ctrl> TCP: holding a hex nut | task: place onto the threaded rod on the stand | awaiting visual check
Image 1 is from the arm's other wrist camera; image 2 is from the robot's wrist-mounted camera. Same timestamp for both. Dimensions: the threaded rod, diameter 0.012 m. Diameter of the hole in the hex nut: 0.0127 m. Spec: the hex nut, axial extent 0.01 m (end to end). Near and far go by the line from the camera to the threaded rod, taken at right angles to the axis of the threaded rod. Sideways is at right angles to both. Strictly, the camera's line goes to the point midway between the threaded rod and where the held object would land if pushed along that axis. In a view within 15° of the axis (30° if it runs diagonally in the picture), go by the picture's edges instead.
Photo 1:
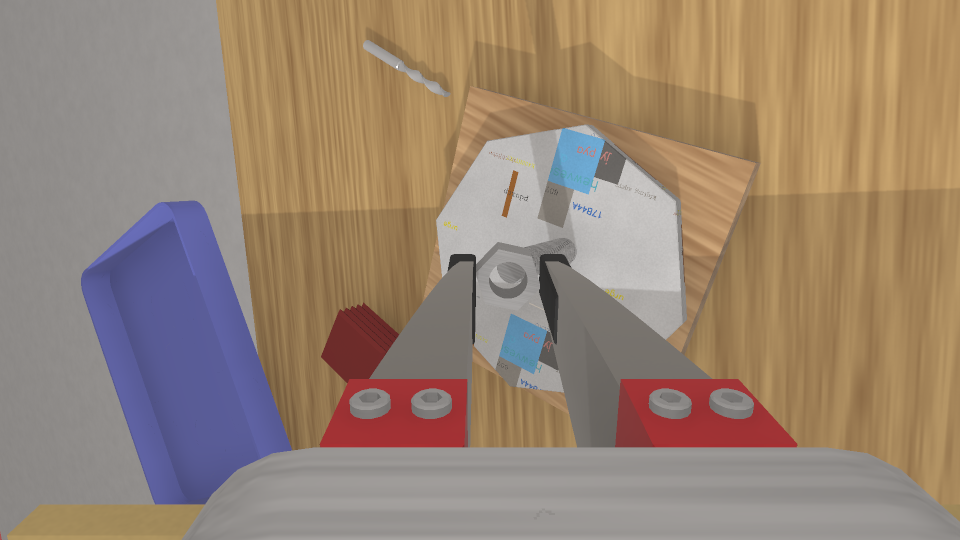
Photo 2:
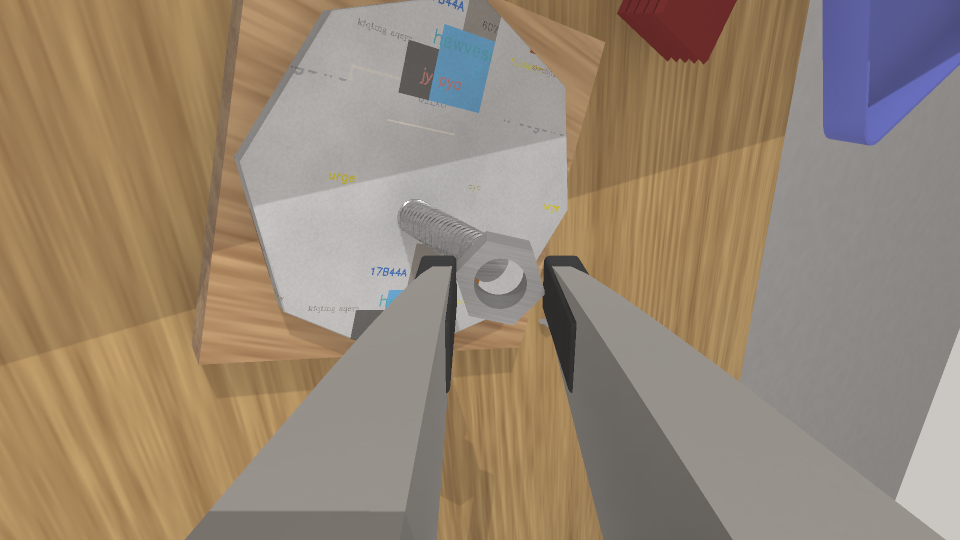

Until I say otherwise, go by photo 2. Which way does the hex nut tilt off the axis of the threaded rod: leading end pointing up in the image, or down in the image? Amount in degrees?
up, 14°

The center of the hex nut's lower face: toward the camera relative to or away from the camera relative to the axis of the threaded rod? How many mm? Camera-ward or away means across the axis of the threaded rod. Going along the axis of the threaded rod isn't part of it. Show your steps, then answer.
Photo 2: leading end at [498, 271], threaded rod at [492, 262]
Photo 1: leading end at [506, 271], threaded rod at [510, 267]
Let g be the gap along the axis, d the offset away from photo 2's camera, and s the offset downward in photo 2
s ≈ 1.2 mm
In photo 2 it looks 2.6 mm out along the axis: 0.66 g + 0.75 d = 2.6
In photo 1 it looks 0.9 mm across the axis (down is positive): -0.84 d - 0.54 s = 0.9
Solving: g = 6.0 mm, d = -1.8 mm
So: toward, 1.8 mm

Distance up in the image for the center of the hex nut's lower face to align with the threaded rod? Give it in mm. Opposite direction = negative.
+1.2

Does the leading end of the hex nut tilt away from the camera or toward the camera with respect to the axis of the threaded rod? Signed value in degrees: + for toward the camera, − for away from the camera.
-31

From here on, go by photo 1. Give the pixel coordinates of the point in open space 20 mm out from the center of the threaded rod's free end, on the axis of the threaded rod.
[479, 276]

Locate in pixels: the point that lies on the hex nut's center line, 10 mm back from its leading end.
[508, 280]

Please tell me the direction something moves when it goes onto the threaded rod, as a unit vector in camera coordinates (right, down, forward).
[0.54, -0.15, 0.83]

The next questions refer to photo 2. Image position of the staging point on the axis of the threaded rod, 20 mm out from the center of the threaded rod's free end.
[539, 289]

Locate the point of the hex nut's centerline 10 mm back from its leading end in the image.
[500, 283]

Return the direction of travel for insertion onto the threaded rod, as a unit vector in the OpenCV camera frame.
[-0.55, -0.34, 0.76]

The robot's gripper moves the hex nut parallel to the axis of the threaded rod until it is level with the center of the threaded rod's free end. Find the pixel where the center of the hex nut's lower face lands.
[485, 263]

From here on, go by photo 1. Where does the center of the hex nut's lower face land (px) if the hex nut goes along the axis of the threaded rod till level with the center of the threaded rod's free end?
[515, 268]

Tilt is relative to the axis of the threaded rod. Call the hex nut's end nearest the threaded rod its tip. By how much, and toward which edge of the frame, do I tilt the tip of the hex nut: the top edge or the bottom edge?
17° toward the bottom edge
